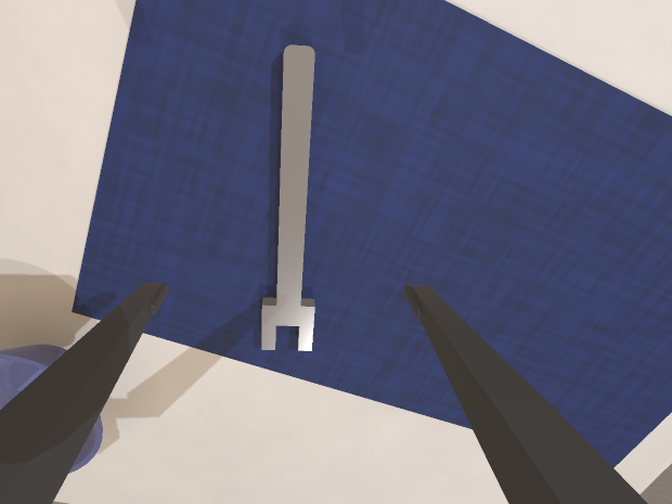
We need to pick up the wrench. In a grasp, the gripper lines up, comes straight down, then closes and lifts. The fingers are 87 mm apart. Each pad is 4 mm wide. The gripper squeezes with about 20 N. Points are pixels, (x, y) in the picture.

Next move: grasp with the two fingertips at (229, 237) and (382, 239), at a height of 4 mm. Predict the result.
It's held firmly, and lifts cleanly.
